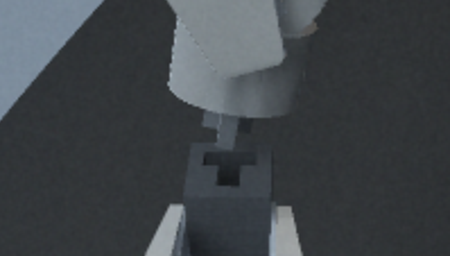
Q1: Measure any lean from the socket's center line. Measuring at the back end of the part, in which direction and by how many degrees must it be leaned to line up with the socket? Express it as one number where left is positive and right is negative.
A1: +11°
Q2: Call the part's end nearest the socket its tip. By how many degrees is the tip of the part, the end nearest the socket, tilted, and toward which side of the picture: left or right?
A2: 11° to the left
